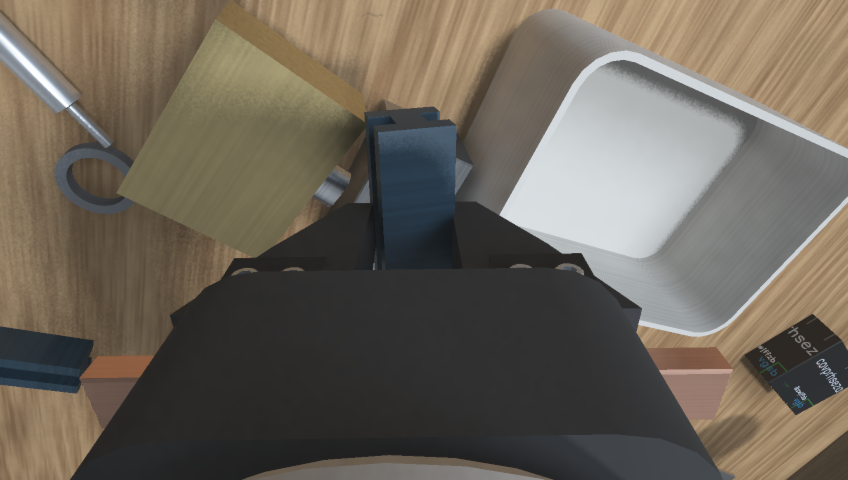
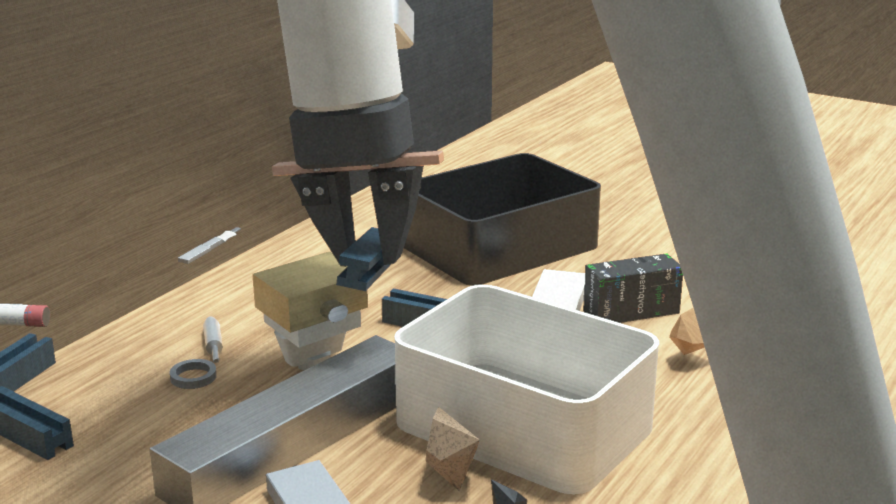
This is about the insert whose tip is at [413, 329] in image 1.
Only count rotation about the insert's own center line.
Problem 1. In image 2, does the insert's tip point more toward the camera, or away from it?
toward
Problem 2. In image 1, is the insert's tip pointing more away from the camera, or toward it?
away
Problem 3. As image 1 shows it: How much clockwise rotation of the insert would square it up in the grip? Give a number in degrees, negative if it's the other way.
15
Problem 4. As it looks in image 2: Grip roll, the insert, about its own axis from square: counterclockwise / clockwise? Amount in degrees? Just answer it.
clockwise, 15°
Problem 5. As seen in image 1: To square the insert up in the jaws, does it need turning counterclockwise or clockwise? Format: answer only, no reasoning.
clockwise
